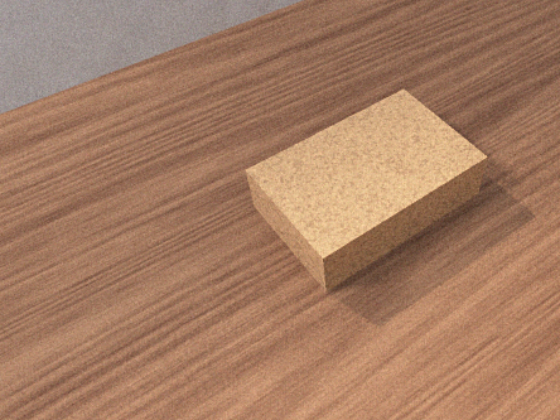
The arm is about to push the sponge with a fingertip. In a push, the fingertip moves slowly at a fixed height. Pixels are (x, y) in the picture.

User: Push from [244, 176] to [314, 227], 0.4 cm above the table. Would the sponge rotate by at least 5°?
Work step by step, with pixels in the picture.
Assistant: In the picture, it goes mostly right.
The center of mass is at [368, 182]. Projected to the push's height, it's at [367, 195].
The push's line passes below the center of mass.
Pushing right, below the center of mass, turns it counterclockwise.
Answer: Yes.
